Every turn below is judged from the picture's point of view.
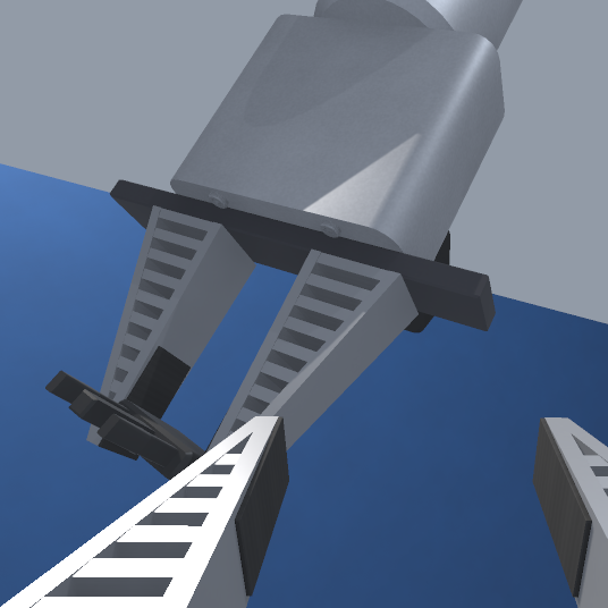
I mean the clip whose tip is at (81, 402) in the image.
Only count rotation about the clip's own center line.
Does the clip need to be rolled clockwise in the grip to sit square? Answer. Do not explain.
no
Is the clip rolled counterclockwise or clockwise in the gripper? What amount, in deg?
10.4 degrees clockwise
